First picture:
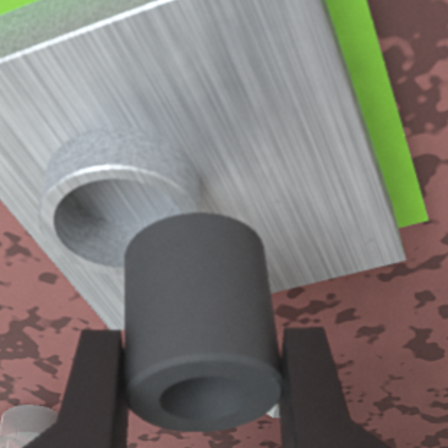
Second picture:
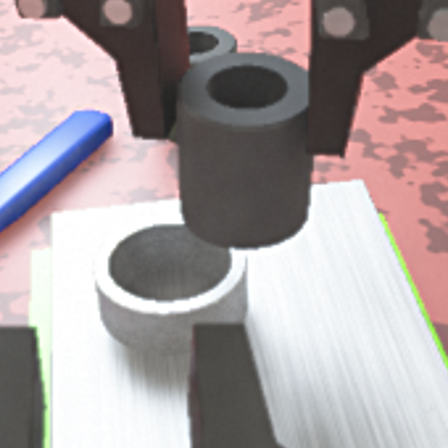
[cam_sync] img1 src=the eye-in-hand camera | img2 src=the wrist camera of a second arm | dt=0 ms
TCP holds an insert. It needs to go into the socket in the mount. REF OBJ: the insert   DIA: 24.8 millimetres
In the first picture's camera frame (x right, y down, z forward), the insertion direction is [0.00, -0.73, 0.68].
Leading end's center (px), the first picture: (194, 258)
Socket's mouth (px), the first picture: (119, 225)
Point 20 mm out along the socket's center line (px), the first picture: (112, 310)
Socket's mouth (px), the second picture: (169, 260)
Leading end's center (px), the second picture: (243, 206)
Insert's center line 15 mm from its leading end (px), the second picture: (245, 143)
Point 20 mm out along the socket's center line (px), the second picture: (161, 177)
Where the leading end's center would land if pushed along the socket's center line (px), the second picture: (245, 255)
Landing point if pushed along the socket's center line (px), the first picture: (194, 208)

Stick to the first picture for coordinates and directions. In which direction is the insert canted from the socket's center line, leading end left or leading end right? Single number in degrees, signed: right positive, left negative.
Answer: -3

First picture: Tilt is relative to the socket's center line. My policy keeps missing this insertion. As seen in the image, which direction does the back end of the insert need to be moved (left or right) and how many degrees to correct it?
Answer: Left, 3 degrees

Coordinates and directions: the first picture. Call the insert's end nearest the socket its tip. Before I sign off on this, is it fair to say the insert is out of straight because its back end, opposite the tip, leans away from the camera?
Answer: Yes

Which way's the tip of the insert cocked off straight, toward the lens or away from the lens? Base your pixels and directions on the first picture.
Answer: Toward

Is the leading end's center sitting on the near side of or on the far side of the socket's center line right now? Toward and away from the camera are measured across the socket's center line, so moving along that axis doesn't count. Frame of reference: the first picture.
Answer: Near side

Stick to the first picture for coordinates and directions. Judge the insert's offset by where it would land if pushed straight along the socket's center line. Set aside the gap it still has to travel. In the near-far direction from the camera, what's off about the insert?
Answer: It's too near the camera.

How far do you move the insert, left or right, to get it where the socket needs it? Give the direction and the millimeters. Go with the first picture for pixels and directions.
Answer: 14.1 mm left

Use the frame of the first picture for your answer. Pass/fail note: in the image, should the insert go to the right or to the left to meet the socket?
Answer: To the left
